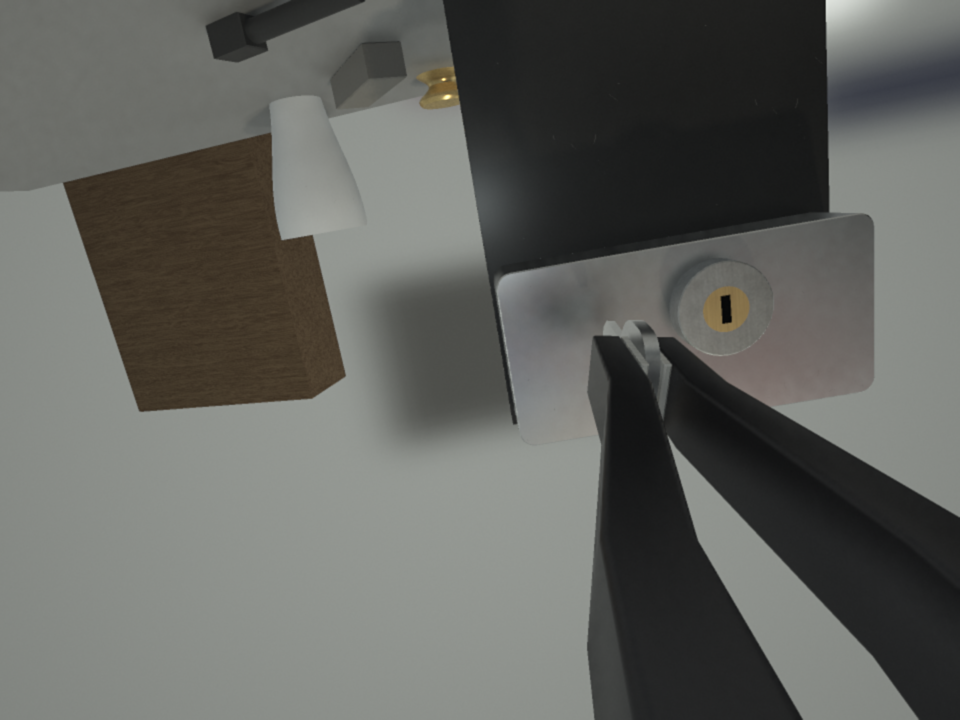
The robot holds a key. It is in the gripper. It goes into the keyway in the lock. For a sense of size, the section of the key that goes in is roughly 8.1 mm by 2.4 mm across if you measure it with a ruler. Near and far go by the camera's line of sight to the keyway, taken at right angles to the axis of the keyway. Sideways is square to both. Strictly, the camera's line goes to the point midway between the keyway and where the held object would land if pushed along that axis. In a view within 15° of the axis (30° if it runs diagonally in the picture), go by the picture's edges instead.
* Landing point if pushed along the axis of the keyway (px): (605, 329)
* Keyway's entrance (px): (726, 309)

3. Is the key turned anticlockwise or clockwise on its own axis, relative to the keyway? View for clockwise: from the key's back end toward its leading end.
Clockwise
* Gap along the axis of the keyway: 2.4 mm
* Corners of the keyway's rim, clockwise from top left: (720, 296), (730, 294), (732, 322), (722, 324)

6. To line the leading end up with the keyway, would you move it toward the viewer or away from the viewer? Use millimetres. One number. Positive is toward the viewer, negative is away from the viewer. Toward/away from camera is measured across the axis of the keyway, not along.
-28.9
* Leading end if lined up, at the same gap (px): (729, 310)
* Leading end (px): (607, 330)

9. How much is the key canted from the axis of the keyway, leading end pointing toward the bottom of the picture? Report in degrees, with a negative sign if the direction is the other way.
-5
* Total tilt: 6°
